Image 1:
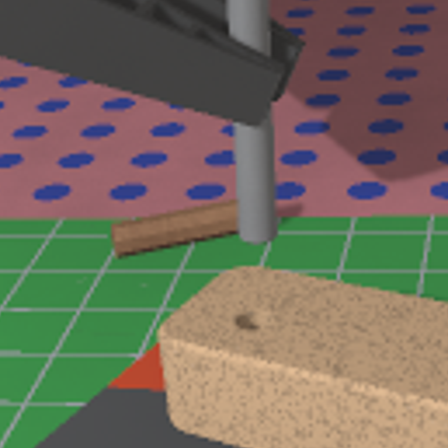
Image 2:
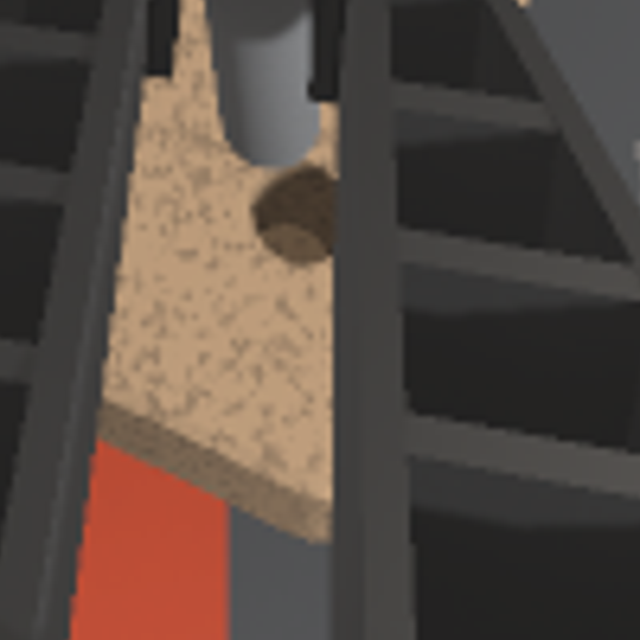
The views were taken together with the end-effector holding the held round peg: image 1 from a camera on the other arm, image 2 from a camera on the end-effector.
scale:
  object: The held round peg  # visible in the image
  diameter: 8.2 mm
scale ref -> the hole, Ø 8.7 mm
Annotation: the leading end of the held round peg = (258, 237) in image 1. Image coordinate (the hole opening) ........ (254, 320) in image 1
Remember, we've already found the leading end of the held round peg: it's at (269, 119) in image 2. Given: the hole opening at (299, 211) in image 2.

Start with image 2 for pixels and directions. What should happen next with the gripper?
Tilt the held round peg's rear end 4° right, pivoting on its bottom. Shift the held round peg 3.6 mm right and 1.3 mm to the near side. Then push it straight in.

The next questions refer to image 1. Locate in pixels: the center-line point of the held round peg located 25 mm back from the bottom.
(253, 125)

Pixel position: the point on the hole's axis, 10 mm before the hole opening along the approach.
(250, 279)

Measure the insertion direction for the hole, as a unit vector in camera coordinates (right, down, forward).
[0.09, 0.89, 0.45]

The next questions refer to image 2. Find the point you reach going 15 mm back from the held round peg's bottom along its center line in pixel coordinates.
(263, 46)

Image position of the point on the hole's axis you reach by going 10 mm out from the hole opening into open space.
(305, 177)

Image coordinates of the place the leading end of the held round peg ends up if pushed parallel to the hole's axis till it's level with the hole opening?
(262, 186)

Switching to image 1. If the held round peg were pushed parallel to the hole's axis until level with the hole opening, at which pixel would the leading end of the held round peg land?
(266, 312)
